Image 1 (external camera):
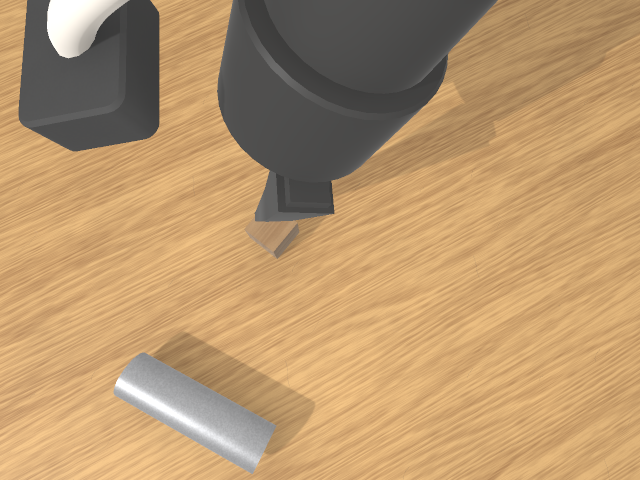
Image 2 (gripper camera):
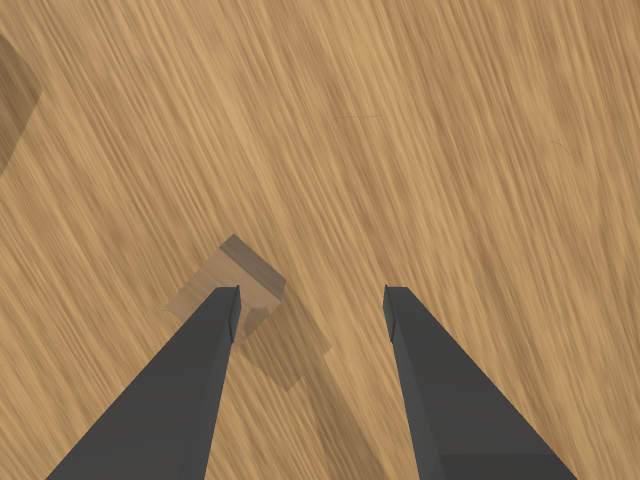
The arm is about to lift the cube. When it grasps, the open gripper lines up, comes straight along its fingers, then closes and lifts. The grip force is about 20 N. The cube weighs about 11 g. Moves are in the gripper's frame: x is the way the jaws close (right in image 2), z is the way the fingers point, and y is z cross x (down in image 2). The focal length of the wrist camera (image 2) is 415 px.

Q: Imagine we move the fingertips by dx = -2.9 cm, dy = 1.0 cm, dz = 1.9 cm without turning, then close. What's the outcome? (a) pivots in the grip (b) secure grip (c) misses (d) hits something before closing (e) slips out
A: b
